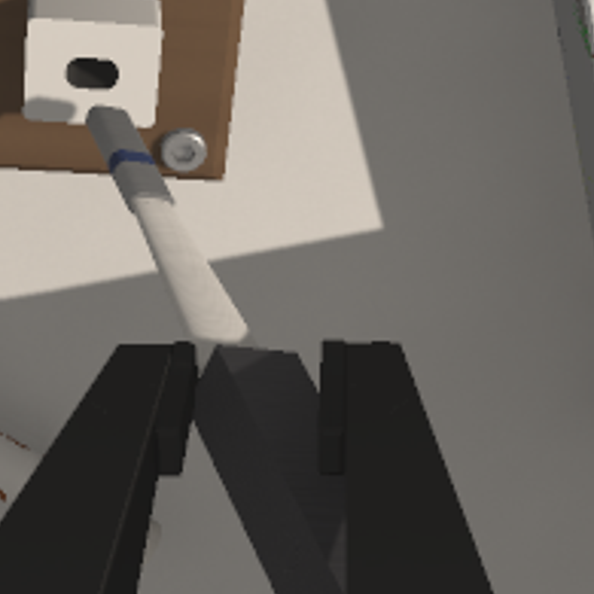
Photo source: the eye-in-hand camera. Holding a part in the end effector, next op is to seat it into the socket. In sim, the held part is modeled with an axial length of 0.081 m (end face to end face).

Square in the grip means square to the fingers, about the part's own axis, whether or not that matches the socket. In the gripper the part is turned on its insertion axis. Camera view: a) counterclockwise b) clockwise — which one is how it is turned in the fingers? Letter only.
b
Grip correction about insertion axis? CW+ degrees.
-25.9°
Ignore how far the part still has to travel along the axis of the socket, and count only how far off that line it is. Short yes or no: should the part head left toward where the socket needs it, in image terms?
Yes
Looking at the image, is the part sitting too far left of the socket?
No
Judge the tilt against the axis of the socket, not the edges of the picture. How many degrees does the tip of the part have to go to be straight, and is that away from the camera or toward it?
4.9°, away from the camera
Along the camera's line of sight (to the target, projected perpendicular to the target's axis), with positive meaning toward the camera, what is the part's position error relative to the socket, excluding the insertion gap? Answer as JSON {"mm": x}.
{"mm": -2.1}
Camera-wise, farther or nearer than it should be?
Farther
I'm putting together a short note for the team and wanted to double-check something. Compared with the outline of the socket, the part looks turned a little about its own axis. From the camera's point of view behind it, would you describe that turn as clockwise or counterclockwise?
Clockwise
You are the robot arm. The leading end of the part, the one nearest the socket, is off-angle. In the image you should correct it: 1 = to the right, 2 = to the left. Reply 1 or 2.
1
